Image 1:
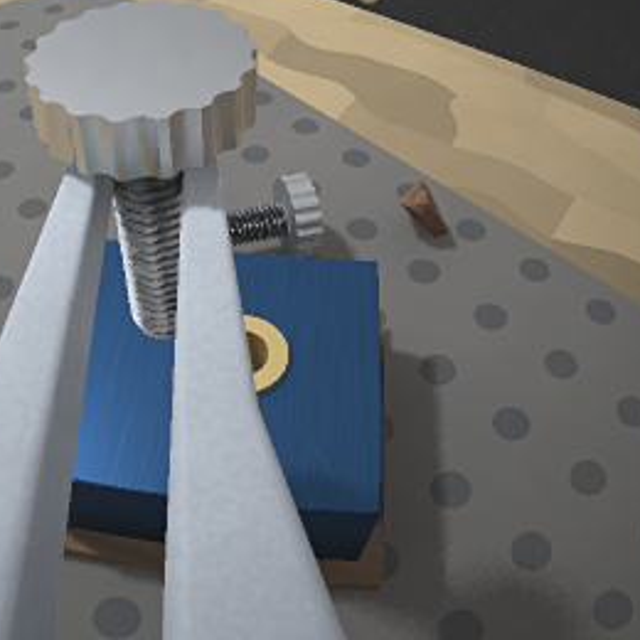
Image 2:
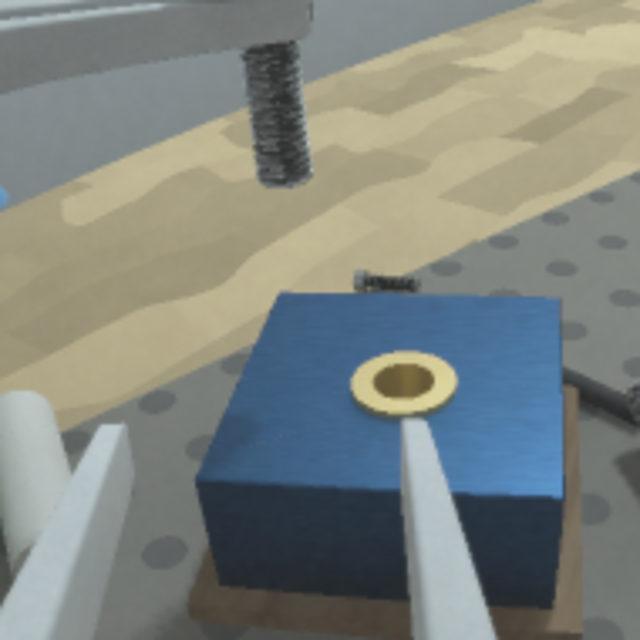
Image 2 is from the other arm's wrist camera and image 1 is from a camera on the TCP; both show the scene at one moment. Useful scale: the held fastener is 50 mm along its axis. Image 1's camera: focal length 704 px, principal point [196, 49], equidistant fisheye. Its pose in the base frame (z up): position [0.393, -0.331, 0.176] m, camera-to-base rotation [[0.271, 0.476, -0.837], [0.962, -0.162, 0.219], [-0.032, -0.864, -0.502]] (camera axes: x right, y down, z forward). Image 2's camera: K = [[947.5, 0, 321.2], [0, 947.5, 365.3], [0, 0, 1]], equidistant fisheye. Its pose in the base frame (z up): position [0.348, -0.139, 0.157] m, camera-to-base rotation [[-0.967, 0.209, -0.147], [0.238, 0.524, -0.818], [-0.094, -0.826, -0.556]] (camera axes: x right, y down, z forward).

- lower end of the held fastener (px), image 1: [167, 312]
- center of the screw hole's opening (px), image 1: [239, 352]
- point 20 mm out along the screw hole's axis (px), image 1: [240, 299]
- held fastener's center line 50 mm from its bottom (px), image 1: [140, 54]
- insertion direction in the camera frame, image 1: [0.03, 0.86, 0.50]
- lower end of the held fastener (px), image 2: [285, 178]
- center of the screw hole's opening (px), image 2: [403, 380]
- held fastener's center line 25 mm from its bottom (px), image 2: [271, 62]
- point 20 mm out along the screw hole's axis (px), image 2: [399, 300]
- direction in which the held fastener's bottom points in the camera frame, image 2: [0.10, 0.83, 0.55]
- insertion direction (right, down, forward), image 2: [0.09, 0.83, 0.56]
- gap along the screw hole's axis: 0.0431 m
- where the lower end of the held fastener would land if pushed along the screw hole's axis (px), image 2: [306, 353]
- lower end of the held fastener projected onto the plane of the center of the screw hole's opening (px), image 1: [180, 434]
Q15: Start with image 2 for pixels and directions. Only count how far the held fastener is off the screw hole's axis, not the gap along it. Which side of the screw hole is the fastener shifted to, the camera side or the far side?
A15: The far side, 14.4 mm.
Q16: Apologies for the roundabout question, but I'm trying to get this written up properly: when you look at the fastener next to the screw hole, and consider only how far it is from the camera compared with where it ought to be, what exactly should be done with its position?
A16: Move it closer to the camera
